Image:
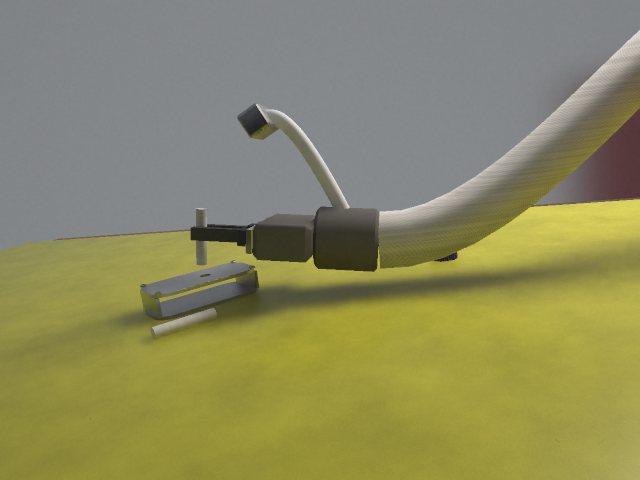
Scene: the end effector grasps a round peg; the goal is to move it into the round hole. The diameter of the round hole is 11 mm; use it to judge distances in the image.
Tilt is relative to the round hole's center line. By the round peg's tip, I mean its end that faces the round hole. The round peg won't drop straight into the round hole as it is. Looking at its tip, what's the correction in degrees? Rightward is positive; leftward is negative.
+9.0°
